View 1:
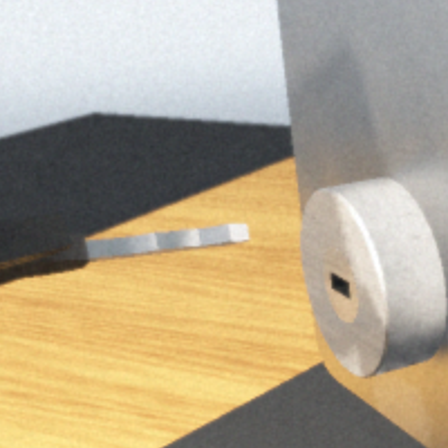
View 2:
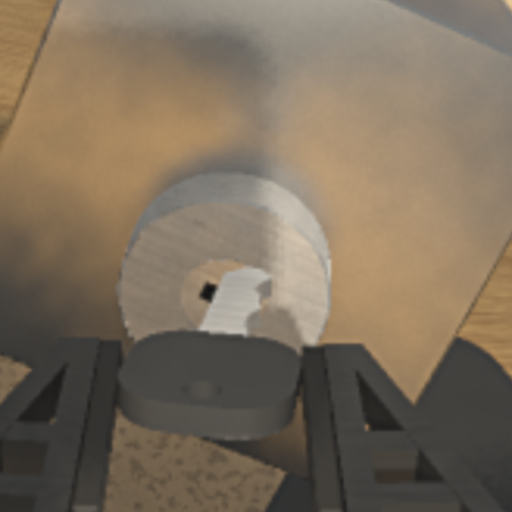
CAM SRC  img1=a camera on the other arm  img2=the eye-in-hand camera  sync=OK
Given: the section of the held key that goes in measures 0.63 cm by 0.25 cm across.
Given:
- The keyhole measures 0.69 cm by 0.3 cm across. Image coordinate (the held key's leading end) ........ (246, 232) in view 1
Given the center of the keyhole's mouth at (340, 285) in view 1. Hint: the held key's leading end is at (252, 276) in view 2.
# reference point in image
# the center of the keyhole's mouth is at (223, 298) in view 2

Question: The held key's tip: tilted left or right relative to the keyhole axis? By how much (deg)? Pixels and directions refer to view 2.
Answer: 5.7° right
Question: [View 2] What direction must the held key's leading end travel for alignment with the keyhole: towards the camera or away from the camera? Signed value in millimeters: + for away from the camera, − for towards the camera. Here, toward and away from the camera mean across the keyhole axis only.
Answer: 10.9
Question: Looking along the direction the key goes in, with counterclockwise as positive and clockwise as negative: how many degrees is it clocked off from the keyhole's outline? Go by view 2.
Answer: 22.1°
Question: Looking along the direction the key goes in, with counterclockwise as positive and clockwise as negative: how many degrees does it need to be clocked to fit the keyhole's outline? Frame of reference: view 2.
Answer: -22.1°
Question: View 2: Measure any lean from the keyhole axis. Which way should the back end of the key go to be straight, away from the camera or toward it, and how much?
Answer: Away from the camera, 4.5 degrees.
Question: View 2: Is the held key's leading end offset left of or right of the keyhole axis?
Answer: right
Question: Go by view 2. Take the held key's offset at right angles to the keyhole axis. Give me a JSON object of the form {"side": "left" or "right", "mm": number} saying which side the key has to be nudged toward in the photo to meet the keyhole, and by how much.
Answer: {"side": "left", "mm": 3.5}
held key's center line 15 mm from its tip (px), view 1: (143, 244)
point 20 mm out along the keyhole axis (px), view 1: (220, 313)
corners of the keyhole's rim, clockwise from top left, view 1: (330, 271), (349, 282), (351, 300), (332, 288)
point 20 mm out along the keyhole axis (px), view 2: (213, 367)
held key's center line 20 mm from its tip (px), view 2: (228, 337)
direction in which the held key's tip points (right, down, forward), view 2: [0.16, -0.14, 0.98]
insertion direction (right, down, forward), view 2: [0.07, -0.23, 0.97]
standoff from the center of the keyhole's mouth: 14.2 mm
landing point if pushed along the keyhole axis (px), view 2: (256, 232)
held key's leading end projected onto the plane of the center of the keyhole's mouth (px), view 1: (333, 215)
